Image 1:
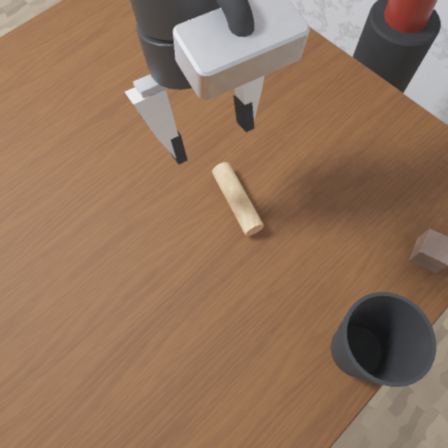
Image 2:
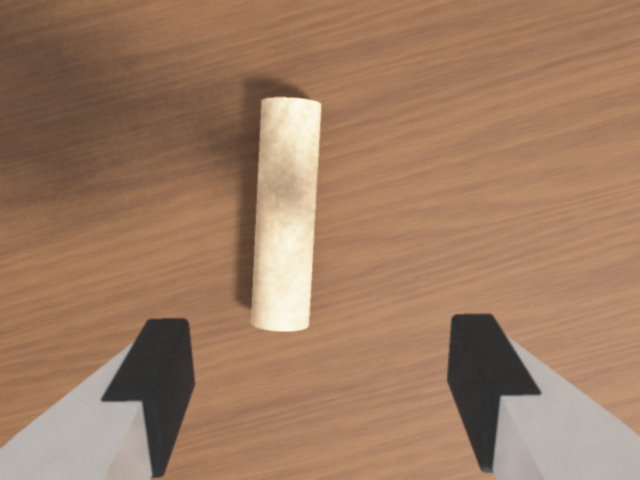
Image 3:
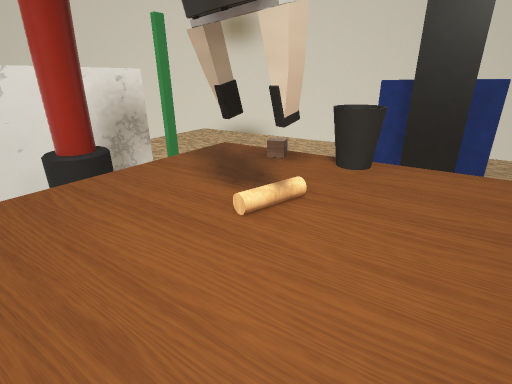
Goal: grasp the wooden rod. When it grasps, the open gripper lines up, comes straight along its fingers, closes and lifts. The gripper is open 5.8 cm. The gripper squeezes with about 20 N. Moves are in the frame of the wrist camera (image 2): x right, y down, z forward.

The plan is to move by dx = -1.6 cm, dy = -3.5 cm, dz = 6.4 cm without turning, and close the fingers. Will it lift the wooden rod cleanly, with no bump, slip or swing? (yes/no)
no
